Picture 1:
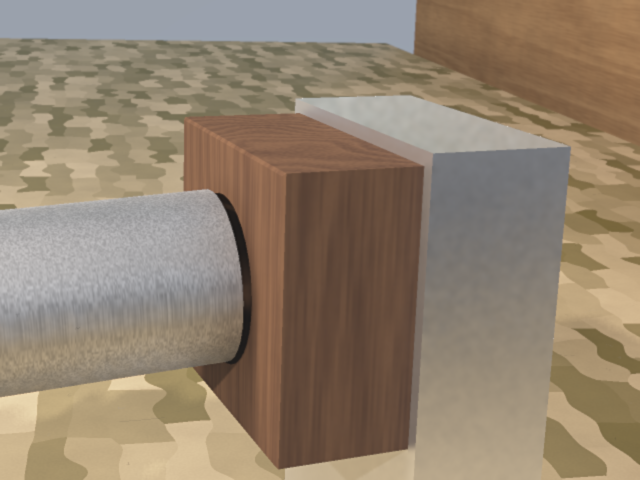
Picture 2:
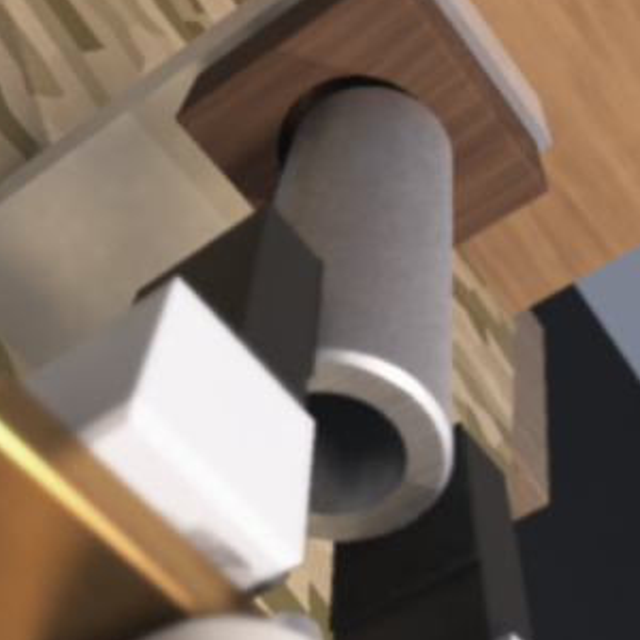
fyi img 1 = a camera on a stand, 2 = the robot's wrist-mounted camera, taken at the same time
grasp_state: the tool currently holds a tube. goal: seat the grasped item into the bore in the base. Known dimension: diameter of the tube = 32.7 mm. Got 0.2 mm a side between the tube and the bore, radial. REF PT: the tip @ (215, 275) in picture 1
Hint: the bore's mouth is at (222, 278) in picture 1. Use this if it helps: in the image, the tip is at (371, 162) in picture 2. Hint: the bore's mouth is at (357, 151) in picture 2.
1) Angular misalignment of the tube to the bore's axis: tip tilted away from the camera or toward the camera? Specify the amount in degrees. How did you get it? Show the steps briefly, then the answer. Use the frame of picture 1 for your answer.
If it were straight, the tube would be seen about 73° from end-on
It's seen about 74° from end-on
Its back end leans 74 - 73 = 1° away from the camera, so its tip points toward the camera
Answer: Toward, 1 deg
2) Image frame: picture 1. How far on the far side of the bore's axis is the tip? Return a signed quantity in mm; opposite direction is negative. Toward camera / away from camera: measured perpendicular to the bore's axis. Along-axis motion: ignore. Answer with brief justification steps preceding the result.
Picture 1: tip at (215, 275), bore at (222, 278)
Picture 2: tip at (371, 162), bore at (357, 151)
Let g be the gap along the axis, d the offset away from picture 1's camera, and s the offset downward in picture 1
s ≈ -0.7 mm
In picture 1 it looks 1.4 mm out along the axis: 0.95 g + 0.3 d = 1.4
In picture 2 it looks 3.0 mm across the axis (right is positive): -0.86 d - 0.5 s = 3.0
Solving: g = 2.4 mm, d = -3.1 mm
Answer: -3.1
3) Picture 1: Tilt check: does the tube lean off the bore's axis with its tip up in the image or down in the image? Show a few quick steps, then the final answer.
Tip at (215, 275)
30 mm back along its center line: (54, 296)
If it were straight, that would be at (54, 289)
The difference has a component of 6.8 px down in the image
At about 5.59 px/mm, that's 6.8 / 5.59 = 1.2 mm
Its back end leans asin(1.2 / 30) = 2° that way, so its tip points up in the image
Answer: Up
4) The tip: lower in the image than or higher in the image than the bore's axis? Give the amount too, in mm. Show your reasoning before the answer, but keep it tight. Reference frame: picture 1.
Tip at (215, 275), bore at (222, 278)
Gap along the axis ≈ 2.5 mm
Pushed straight in, it lands at (227, 274)
Its miss has a component of 3.8 px up in the image
Scale that way ≈ 5.25 px/mm
Offset = 3.8 / 5.25 = 0.7 mm
Answer: Higher, 0.7 mm
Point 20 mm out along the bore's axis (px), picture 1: (119, 287)
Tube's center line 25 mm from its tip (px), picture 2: (361, 224)
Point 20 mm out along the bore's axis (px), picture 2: (353, 196)
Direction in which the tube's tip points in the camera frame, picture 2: [0.07, -0.48, 0.87]
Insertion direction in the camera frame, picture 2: [0.04, -0.47, 0.88]
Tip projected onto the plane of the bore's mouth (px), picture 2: (371, 157)
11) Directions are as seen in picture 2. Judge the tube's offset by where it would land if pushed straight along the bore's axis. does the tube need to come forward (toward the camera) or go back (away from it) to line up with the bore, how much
forward, 1.0 mm
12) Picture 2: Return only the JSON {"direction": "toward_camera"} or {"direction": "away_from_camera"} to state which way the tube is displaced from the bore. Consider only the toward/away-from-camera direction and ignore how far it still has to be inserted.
{"direction": "away_from_camera"}
